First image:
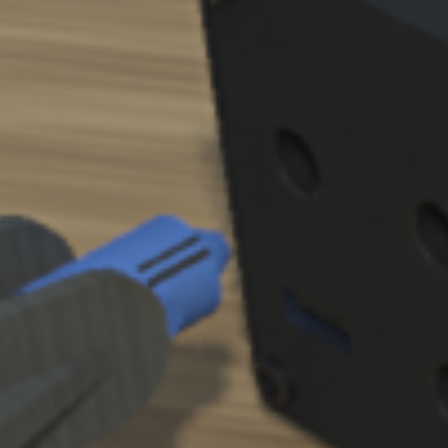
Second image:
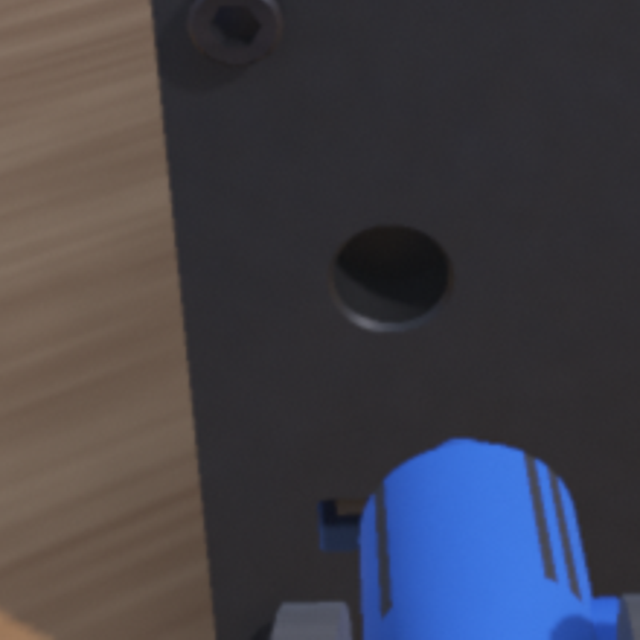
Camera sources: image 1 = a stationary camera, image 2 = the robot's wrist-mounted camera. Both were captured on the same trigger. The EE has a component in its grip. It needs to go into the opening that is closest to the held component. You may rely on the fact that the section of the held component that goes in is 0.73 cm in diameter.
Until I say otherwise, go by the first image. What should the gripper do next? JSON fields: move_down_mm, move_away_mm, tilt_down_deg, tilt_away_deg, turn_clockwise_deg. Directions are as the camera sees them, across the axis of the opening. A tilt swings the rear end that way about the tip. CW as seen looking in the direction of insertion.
{"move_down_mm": -4.5, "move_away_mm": 2.0, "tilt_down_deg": -2, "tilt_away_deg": 3, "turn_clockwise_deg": 0}
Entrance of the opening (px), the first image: x=295, y=163
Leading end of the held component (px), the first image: x=219, y=246
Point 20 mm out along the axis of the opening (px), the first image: x=154, y=232
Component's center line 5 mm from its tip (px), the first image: x=185, y=265
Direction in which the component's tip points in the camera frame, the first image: [0.68, -0.47, 0.56]
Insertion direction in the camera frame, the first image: [0.72, -0.45, 0.53]
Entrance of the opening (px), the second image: x=390, y=279
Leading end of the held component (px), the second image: x=459, y=464
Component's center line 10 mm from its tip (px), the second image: x=476, y=598
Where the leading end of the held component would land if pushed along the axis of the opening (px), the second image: x=453, y=308
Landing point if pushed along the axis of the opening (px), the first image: x=321, y=195

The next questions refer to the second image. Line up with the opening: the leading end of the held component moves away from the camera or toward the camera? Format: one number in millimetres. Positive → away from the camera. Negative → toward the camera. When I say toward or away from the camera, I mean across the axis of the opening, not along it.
-2.5

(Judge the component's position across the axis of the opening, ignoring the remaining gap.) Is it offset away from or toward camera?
Away
